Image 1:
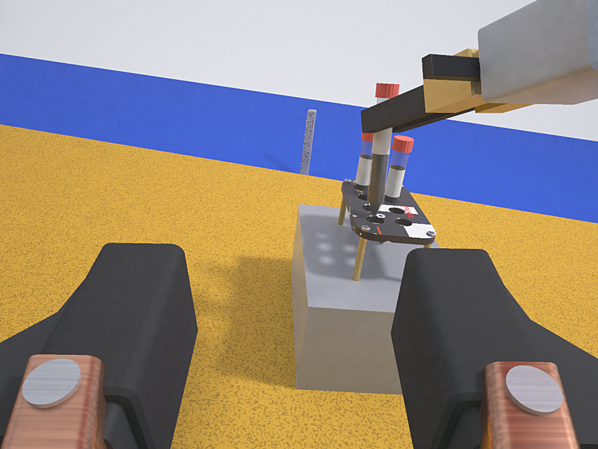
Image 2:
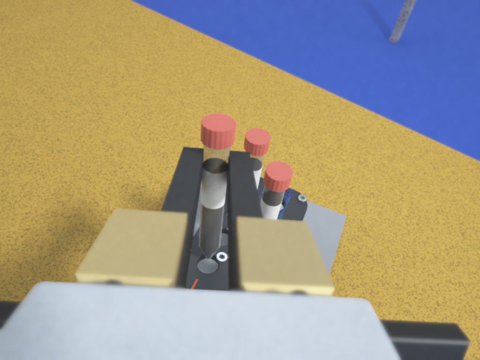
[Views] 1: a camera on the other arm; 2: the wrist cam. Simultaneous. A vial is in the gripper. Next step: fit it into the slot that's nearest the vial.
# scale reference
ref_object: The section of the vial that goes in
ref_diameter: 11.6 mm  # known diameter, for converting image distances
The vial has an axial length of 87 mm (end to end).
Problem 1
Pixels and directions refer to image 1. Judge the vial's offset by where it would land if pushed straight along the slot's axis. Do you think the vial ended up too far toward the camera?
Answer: No
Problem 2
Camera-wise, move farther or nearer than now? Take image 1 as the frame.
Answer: Nearer
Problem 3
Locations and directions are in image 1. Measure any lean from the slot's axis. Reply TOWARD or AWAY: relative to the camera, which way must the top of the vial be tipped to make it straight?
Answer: TOWARD
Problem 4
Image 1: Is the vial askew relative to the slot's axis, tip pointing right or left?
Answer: right
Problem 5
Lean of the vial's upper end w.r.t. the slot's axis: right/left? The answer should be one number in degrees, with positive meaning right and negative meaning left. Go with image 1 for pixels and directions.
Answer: -5
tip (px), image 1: (374, 215)
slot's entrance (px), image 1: (375, 219)
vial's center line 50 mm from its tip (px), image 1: (381, 142)
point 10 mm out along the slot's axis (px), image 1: (378, 206)
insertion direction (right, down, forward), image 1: [-0.11, 0.89, 0.44]
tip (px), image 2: (208, 257)
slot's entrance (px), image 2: (207, 263)
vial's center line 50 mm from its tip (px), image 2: (213, 190)
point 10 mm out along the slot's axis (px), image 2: (208, 253)
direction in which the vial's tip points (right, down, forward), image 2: [-0.10, 0.77, 0.63]
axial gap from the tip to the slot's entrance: 2.1 mm
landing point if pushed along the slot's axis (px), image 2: (208, 259)
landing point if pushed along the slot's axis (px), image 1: (373, 217)
